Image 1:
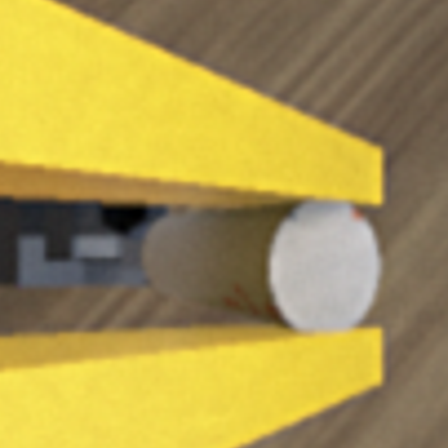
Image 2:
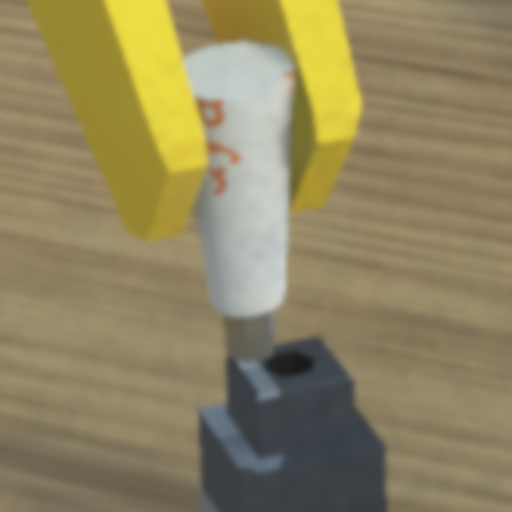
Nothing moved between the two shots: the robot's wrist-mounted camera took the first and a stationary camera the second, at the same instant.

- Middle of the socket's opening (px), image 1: (123, 208)
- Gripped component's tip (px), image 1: (142, 252)
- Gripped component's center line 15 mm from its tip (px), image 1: (241, 260)
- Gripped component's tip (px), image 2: (250, 349)
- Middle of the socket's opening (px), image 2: (289, 364)
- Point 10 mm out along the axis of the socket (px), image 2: (286, 258)
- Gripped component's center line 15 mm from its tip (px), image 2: (240, 194)
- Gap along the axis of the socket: 2 mm
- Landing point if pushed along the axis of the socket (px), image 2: (251, 374)
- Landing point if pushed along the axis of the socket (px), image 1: (129, 252)
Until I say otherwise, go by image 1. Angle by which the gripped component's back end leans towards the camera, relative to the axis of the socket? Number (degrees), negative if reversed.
-3
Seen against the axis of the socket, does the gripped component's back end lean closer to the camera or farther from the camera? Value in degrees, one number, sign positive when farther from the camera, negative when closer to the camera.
3
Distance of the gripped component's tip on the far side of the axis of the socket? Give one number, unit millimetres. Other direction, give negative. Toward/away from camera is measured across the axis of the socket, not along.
0
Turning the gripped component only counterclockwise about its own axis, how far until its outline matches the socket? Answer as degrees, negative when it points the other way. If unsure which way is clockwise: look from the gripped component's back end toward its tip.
-3
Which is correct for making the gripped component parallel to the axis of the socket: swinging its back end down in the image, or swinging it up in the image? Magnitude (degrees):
3° up
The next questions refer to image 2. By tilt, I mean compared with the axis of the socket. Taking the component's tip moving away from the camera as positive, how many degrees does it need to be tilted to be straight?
-4°
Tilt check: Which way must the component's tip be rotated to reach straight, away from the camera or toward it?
The tip must be rotated 4° toward the camera.
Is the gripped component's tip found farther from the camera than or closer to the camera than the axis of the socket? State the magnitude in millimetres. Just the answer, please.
2 mm closer
